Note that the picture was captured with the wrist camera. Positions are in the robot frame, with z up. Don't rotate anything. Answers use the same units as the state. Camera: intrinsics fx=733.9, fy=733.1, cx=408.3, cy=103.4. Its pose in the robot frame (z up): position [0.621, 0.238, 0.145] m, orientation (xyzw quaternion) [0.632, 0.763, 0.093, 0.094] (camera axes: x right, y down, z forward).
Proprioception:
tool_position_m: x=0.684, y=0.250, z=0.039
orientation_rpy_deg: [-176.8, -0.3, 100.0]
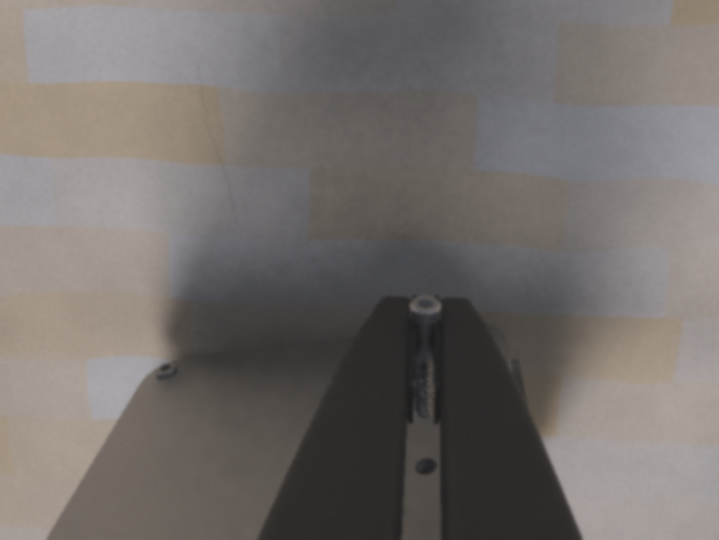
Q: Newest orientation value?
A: [-176.8, -0.3, 100.0]

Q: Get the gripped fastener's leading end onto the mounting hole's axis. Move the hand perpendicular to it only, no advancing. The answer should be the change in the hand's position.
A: x=0.000, y=-0.001, z=-0.001

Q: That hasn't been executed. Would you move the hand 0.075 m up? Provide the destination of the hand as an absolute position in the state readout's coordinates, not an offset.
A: x=0.684, y=0.250, z=0.114
